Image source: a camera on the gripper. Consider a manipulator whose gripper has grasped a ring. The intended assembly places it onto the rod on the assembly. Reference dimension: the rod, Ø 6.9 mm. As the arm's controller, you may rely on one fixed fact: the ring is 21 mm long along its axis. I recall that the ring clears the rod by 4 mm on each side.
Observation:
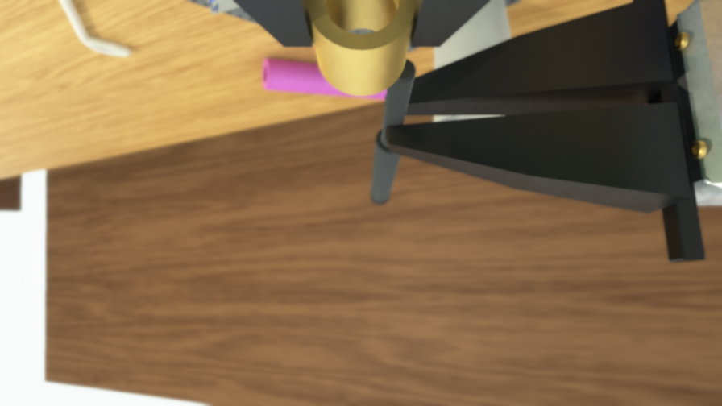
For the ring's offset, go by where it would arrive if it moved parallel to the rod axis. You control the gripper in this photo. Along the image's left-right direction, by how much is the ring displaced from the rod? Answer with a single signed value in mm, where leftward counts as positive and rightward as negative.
+10.7 mm
